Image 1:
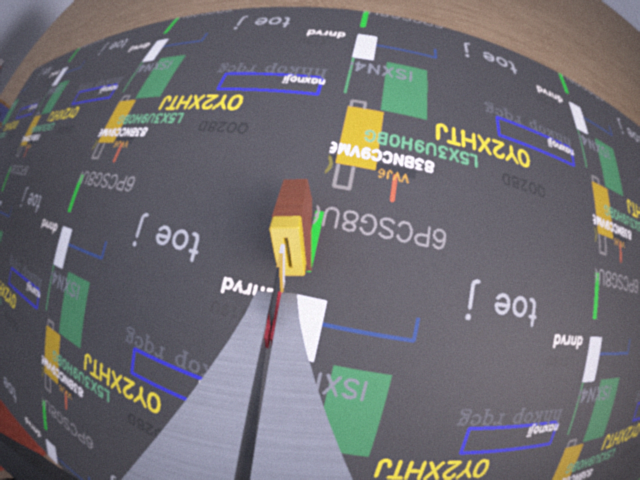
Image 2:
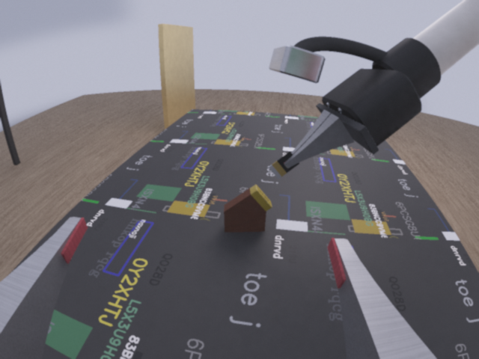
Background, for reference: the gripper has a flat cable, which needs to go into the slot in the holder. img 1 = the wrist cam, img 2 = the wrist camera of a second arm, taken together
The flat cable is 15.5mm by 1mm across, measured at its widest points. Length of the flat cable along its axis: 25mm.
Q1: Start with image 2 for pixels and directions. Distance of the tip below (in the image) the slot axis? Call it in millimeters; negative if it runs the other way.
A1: -13.3
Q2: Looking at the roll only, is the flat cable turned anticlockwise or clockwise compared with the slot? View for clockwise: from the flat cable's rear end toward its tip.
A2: clockwise
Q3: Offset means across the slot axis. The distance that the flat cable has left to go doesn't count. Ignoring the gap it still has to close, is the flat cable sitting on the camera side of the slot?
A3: Yes
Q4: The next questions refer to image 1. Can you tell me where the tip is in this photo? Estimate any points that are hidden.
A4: [283, 264]
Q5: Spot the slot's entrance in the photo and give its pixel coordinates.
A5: [288, 253]
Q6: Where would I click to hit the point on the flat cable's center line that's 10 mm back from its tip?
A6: [278, 286]
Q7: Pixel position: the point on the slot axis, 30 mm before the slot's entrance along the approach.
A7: [277, 314]
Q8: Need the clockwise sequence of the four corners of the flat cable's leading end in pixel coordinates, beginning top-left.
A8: [281, 244], [284, 244], [284, 281], [281, 281]
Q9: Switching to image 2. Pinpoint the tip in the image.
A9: [273, 173]
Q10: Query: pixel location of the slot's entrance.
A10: [264, 195]
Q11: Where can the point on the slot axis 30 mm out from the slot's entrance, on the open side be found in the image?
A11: [290, 179]
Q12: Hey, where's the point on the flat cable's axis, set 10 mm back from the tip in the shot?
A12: [281, 167]
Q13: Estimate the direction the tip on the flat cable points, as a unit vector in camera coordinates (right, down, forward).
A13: [-0.77, 0.58, 0.28]
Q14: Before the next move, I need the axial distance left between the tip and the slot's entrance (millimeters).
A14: 20.5
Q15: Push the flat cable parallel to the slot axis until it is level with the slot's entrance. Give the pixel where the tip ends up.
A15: [255, 185]
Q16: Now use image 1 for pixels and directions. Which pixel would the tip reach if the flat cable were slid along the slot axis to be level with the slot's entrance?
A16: [290, 225]
